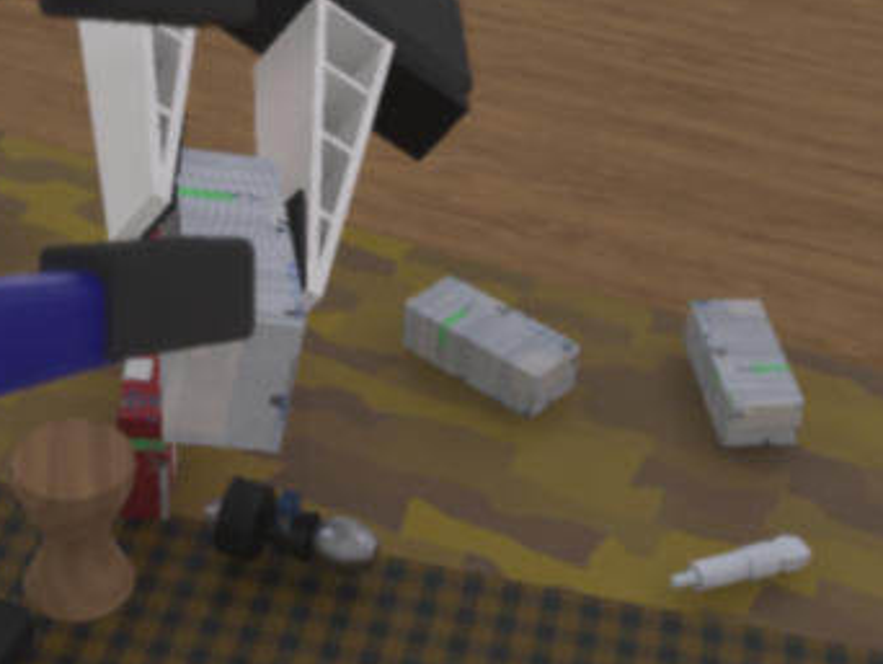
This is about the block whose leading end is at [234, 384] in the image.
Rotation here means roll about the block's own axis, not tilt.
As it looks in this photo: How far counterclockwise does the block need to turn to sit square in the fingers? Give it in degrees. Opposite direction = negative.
-27
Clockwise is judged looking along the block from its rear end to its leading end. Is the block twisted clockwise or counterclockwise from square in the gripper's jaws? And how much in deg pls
27° clockwise
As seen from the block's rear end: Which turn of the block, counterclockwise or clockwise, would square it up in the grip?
Counterclockwise
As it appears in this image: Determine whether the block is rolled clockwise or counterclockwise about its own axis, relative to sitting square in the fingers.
Counterclockwise
